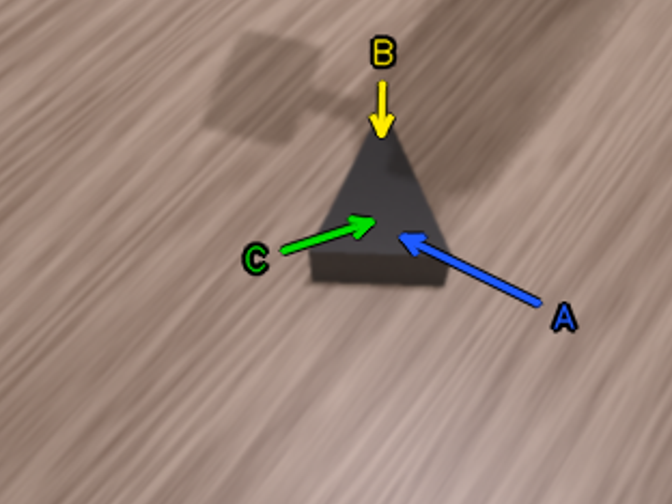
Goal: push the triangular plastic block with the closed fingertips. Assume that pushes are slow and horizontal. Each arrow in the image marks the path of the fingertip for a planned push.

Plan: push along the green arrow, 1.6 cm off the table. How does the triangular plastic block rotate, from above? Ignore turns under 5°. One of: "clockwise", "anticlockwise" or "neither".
anticlockwise
